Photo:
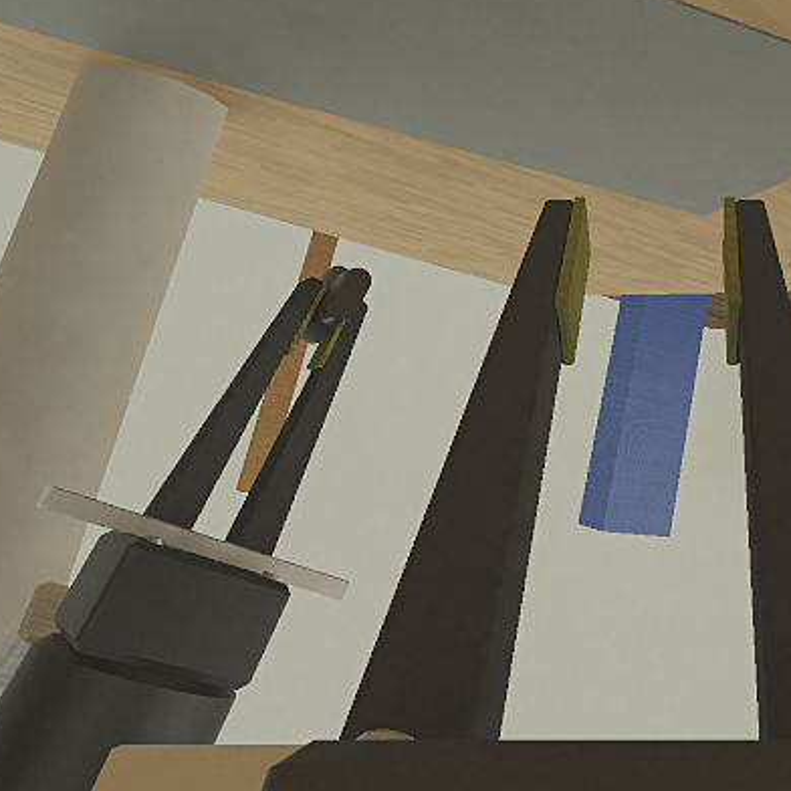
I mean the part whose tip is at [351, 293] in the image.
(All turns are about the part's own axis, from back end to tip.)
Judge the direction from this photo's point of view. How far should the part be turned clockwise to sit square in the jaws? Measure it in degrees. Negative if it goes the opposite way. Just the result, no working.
-3
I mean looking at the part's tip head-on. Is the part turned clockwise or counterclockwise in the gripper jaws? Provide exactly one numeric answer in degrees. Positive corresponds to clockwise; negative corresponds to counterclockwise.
3
